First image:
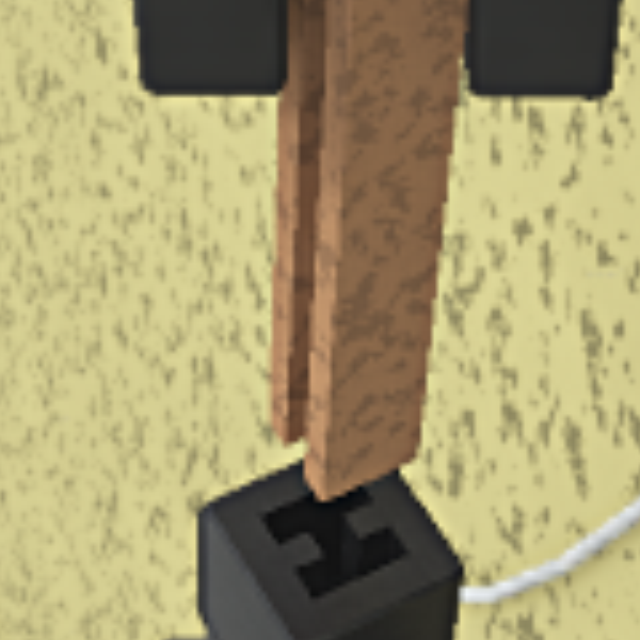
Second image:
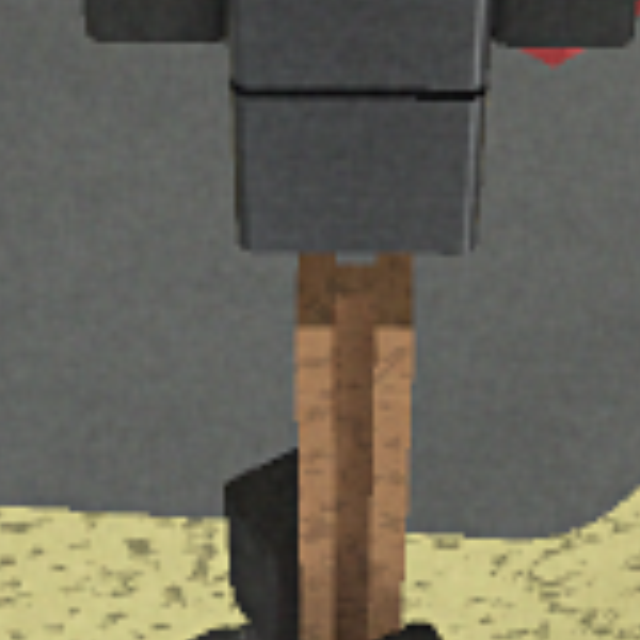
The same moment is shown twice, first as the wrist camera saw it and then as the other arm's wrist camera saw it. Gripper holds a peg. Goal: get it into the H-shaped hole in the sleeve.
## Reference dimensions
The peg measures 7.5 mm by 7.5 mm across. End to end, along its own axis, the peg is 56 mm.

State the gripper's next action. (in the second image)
It's lined up and straight, so push it straight in.
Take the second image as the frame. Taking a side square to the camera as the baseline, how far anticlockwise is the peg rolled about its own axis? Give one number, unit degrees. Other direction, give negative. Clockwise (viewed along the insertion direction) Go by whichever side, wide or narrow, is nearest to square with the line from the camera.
0.0
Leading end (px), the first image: (342, 440)
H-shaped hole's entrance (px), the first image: (334, 535)
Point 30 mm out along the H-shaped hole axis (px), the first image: (352, 268)
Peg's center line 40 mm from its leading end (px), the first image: (372, 25)
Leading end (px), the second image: (355, 279)
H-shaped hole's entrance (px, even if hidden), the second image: (357, 165)
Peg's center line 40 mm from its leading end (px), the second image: (351, 599)
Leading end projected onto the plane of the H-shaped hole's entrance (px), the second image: (356, 163)
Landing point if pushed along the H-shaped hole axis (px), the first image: (336, 535)
